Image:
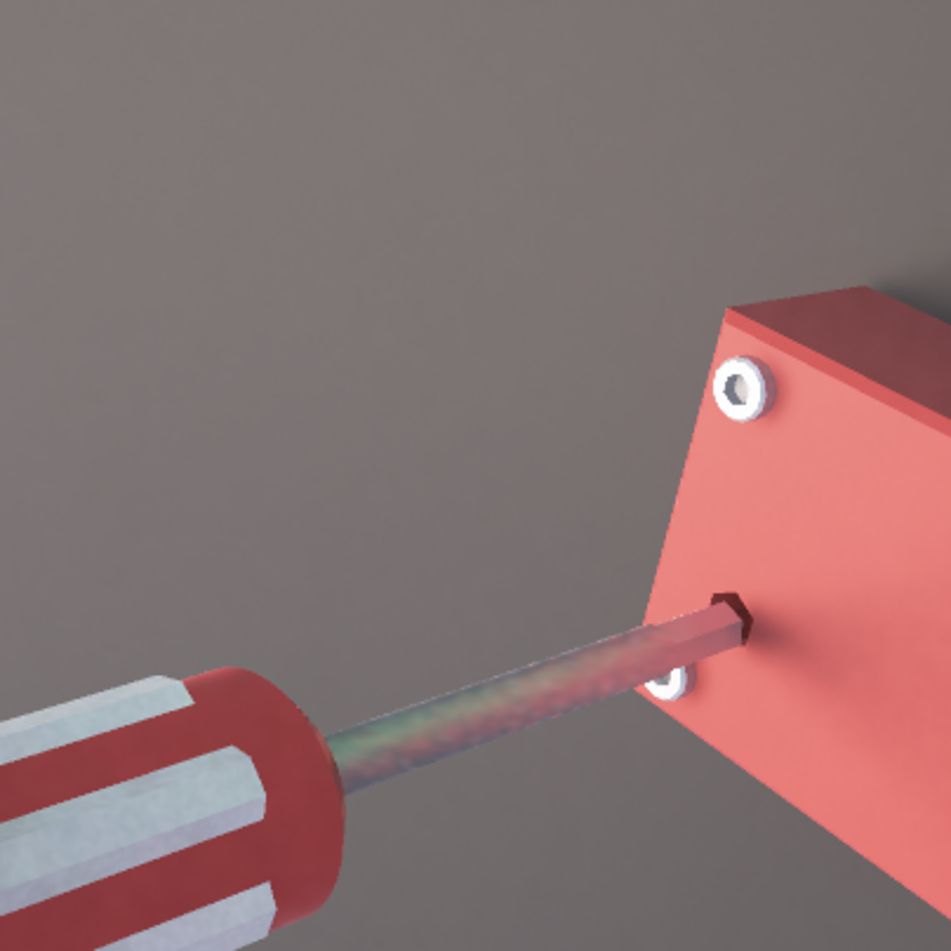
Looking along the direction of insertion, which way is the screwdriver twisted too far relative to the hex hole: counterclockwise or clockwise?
counterclockwise
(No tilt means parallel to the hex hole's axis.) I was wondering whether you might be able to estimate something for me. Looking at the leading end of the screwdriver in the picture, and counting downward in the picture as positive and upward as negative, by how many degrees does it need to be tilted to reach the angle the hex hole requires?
+2.5°
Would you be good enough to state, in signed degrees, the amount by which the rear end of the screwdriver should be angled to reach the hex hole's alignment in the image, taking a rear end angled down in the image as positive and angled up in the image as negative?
-2.5°
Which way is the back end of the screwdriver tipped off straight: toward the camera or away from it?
The back end is tipped toward the camera.
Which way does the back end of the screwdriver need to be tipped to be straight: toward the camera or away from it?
The back end needs to be tipped away from the camera.
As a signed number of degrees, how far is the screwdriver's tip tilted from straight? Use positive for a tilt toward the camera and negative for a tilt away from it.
-3.2°
